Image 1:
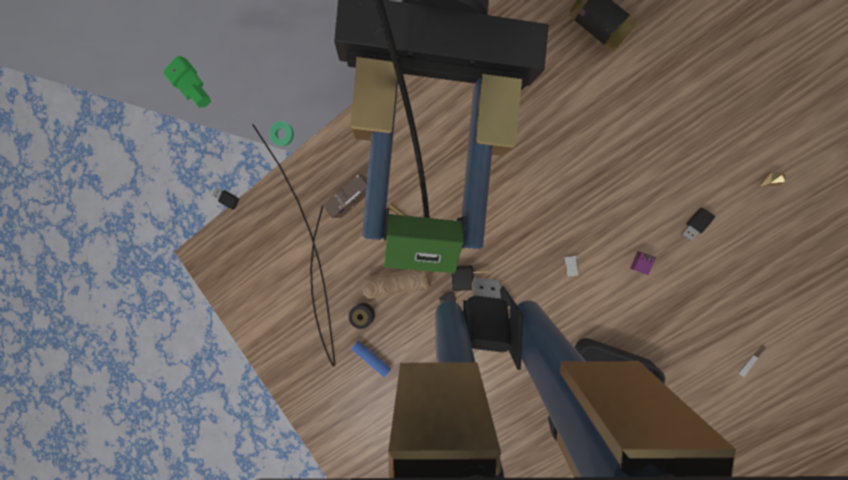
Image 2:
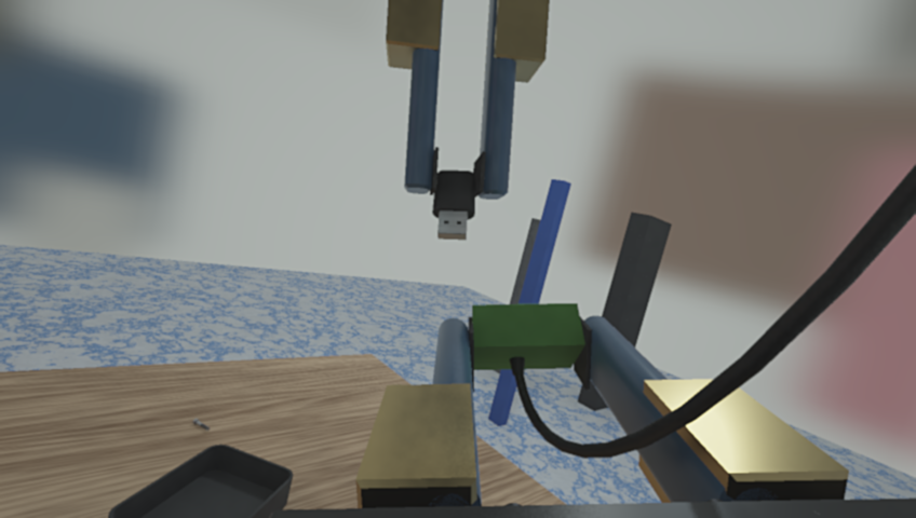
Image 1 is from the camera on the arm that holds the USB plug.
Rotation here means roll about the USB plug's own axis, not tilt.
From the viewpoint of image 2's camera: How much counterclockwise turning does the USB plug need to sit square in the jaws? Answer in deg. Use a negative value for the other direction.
-8
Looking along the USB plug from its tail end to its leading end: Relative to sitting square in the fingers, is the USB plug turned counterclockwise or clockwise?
clockwise
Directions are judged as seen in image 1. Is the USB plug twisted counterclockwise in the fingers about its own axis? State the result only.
no
